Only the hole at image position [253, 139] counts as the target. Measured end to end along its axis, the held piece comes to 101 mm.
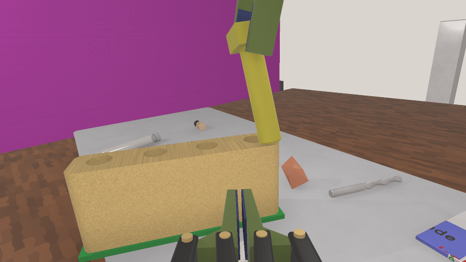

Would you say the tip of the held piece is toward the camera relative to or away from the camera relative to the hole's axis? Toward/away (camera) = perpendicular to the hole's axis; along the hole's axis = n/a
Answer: toward
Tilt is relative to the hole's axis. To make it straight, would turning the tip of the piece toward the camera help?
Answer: No
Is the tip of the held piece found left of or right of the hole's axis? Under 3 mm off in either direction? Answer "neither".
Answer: right
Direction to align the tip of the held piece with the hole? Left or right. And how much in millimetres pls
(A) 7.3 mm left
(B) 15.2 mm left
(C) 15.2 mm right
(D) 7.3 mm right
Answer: B
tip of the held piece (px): (270, 142)
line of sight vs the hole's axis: 70°
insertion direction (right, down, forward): [0.05, 0.95, 0.31]
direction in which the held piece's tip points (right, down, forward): [0.22, 0.97, 0.07]
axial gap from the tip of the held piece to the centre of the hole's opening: 3.3 mm
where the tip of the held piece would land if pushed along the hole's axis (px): (270, 145)
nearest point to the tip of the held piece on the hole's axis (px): (253, 135)
